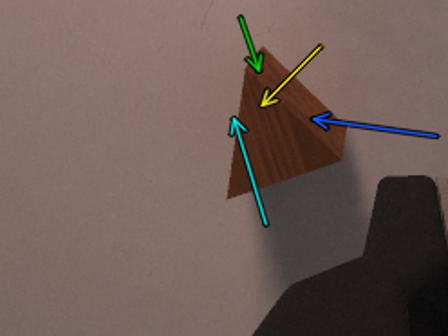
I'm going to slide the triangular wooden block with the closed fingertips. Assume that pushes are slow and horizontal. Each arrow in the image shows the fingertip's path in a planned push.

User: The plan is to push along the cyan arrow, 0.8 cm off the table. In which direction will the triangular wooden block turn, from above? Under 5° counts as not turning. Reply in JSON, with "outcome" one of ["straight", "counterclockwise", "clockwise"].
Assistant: {"outcome": "clockwise"}
